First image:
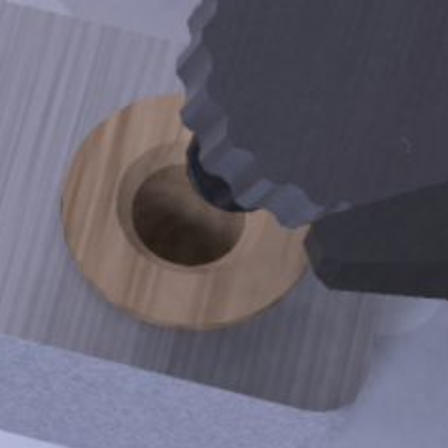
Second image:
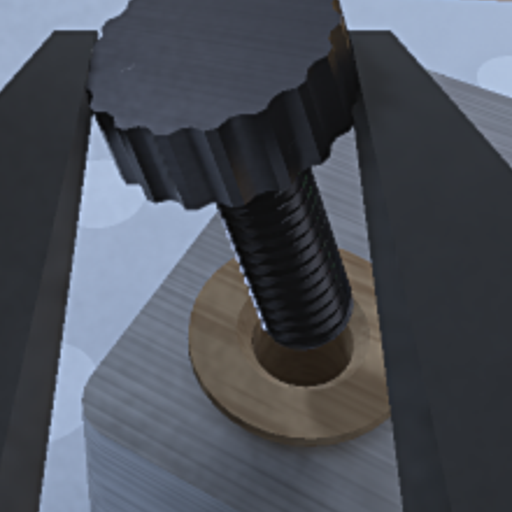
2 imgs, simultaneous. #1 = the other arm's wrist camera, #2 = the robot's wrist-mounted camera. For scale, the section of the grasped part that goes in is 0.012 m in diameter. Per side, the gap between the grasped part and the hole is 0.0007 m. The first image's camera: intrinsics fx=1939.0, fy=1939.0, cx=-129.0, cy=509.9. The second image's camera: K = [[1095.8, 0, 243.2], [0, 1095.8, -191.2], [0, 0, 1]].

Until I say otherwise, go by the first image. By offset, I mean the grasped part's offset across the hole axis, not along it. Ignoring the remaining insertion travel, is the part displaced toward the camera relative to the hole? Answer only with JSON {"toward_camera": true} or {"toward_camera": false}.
{"toward_camera": false}

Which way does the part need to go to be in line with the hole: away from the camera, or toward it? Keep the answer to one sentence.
It needs to go toward the camera.
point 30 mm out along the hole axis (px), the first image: (234, 67)
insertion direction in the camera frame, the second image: [-0.01, 0.91, 0.42]
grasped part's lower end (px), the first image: (236, 162)
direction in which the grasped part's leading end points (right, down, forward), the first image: [-0.07, 0.05, 1.00]

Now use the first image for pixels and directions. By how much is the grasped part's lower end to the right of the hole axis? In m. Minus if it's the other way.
+0.0033

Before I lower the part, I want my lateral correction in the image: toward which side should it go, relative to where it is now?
The left.

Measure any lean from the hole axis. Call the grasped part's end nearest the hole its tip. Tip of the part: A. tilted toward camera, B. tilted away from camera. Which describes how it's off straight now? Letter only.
B

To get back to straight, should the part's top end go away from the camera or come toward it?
Away
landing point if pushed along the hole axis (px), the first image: (224, 197)
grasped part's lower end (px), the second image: (308, 310)
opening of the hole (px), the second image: (303, 330)
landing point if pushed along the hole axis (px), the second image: (306, 357)
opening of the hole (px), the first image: (191, 206)
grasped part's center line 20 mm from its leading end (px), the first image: (287, 117)

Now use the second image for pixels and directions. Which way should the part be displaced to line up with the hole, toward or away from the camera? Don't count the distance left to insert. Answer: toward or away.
away

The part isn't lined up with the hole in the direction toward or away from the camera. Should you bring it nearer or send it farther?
Farther
